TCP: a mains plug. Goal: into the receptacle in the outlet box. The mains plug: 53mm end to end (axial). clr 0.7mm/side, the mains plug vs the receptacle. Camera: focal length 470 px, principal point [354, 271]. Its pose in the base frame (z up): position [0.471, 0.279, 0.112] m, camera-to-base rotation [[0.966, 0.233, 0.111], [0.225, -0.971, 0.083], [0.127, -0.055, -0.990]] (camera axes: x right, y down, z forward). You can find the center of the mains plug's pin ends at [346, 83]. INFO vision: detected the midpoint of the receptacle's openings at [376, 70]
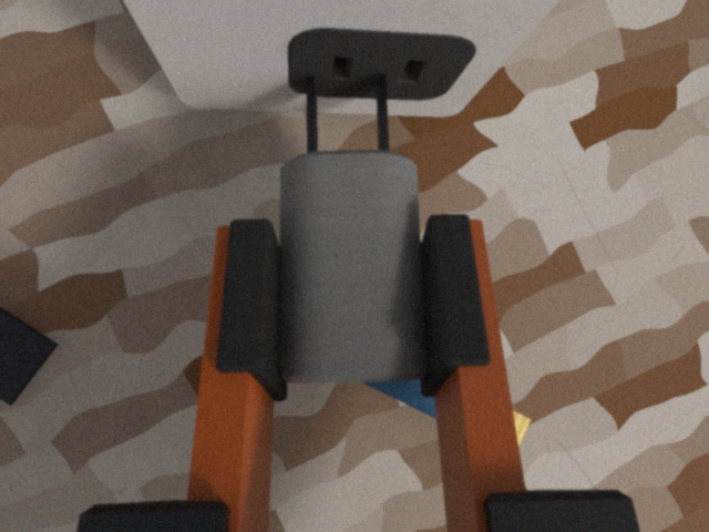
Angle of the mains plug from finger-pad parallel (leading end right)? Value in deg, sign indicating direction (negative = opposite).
0
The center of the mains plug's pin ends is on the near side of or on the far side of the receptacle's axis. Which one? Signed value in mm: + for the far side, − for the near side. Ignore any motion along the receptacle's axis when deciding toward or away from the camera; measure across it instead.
3.5
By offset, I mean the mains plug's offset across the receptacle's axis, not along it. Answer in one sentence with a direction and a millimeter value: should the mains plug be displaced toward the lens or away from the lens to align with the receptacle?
It should be displaced 3.5 mm toward the lens.
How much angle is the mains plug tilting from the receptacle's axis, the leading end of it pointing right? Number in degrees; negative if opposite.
-1
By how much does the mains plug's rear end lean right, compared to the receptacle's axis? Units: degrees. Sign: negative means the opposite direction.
1
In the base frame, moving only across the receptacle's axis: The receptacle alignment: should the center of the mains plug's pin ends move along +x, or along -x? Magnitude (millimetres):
+x, 4.7 mm
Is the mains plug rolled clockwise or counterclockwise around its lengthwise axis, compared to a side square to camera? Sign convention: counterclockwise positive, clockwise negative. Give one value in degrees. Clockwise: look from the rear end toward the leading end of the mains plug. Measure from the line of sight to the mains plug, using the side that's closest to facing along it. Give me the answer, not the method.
0
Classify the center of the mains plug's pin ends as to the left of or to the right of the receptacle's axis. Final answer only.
Left
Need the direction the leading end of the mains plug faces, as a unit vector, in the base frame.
[-0.24, 0.96, -0.12]
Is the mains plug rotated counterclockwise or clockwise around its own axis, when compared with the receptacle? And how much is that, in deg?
Counterclockwise, 7°
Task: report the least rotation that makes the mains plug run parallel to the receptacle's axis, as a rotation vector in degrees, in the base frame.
[6, 2, 0]
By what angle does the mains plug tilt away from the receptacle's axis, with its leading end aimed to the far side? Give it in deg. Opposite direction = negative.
7
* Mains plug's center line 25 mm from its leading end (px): [349, 214]
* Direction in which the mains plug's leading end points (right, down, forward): [-0.03, -0.99, 0.17]
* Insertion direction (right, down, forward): [-0.01, -1.00, 0.05]
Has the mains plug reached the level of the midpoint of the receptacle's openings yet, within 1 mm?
Yes
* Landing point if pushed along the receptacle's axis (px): [346, 80]
